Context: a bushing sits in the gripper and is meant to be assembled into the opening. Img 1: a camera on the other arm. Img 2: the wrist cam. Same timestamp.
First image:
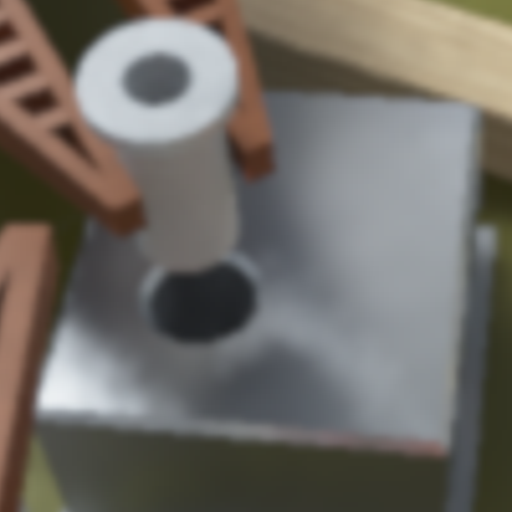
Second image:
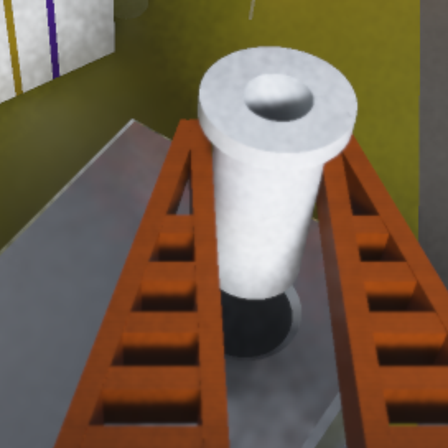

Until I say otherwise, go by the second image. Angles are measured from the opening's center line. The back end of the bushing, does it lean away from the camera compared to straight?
Yes
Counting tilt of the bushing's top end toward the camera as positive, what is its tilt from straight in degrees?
-5°
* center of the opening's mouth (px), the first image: x=202, y=294
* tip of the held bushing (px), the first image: x=187, y=229
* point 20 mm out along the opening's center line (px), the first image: x=175, y=161
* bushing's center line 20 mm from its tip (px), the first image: x=159, y=93
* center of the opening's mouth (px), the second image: x=242, y=308
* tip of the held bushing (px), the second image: x=250, y=259
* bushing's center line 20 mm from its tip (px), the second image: x=275, y=113
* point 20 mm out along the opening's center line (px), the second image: x=259, y=194
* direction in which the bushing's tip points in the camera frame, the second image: [-0.03, 0.69, 0.73]
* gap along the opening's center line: 9.9 mm
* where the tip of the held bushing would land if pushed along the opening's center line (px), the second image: x=242, y=311
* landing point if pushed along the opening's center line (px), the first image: x=200, y=291
